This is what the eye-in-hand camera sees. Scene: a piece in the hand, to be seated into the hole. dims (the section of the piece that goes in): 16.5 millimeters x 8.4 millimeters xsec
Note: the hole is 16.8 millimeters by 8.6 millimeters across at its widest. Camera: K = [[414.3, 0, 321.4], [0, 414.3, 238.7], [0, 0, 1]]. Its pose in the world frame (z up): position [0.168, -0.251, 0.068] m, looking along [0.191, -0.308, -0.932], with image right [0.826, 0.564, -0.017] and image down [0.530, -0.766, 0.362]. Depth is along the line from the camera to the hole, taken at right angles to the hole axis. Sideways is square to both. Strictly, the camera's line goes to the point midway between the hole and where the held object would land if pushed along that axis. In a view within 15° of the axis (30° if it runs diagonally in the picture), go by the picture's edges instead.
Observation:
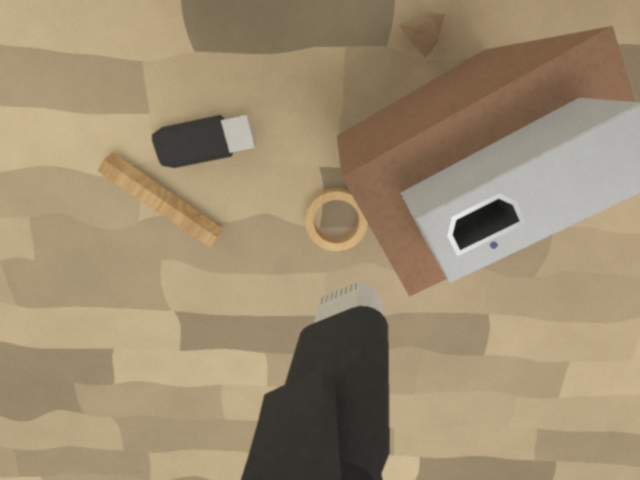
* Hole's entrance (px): x=483, y=222
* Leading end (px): x=347, y=301
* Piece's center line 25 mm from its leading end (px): x=337, y=366
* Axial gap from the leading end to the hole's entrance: 6 mm
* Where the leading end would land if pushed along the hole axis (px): x=346, y=289
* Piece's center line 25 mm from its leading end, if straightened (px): x=352, y=361
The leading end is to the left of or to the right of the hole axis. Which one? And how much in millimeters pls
Left, 40 mm
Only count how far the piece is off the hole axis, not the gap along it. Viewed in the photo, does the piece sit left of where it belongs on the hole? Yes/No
Yes
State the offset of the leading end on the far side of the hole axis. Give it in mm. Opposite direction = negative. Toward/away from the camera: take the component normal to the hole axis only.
2
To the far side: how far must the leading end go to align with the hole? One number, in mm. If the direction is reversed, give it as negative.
-2
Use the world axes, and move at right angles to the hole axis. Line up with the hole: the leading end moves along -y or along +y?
+y
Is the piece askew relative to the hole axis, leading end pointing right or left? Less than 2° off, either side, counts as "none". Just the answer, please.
Right
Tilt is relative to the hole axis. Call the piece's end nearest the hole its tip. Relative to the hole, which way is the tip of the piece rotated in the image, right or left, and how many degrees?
Right, 8 degrees
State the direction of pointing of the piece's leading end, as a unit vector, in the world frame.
[0.07, 0.12, -0.99]
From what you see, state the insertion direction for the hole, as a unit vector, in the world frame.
[0.00, 0.00, -1.00]
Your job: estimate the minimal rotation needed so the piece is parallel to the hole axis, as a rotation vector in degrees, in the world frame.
[-7, 4, 0]
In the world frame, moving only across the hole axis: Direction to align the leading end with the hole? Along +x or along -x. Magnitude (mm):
+x, 18 mm
